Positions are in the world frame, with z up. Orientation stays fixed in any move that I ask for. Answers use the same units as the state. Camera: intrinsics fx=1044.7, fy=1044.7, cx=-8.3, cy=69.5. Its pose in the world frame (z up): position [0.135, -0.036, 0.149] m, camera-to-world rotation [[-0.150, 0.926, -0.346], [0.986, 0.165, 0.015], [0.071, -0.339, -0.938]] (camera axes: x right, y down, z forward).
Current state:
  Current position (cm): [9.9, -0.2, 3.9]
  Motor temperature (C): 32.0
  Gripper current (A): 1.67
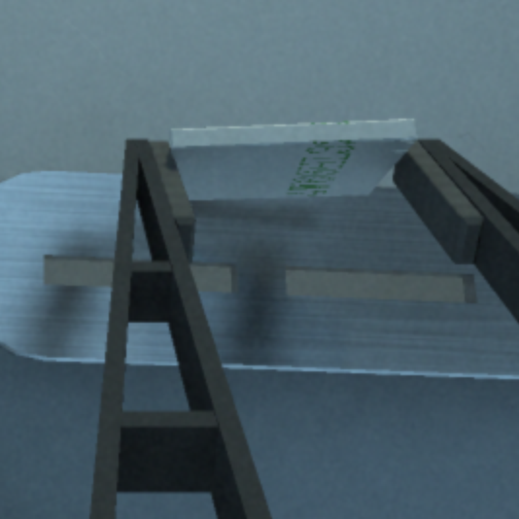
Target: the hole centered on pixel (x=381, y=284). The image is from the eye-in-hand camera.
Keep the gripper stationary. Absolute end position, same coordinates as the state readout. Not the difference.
[9.9, -0.2, 3.9]
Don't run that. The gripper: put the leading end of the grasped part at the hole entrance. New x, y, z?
[10.8, 1.5, 3.3]
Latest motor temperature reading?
32.0 C
